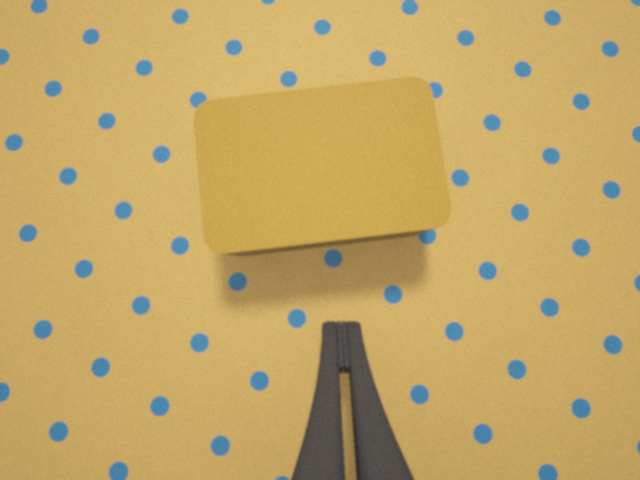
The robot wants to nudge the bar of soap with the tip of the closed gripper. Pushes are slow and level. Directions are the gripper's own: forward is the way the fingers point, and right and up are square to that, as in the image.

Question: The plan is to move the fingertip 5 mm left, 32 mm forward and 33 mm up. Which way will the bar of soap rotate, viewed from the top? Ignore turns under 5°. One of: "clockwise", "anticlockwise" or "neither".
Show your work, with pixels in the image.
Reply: The push goes from [341, 324] to [327, 217].
In the image, it goes mostly up.
The center of mass is at [320, 173]. Projected to the push's height, it's at [320, 178].
The push's line passes through the center of mass.
Pushing up, through the center of mass, slides it with almost no turn.
Answer: neither

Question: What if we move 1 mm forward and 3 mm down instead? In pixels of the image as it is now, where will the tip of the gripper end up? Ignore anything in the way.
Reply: [340, 326]
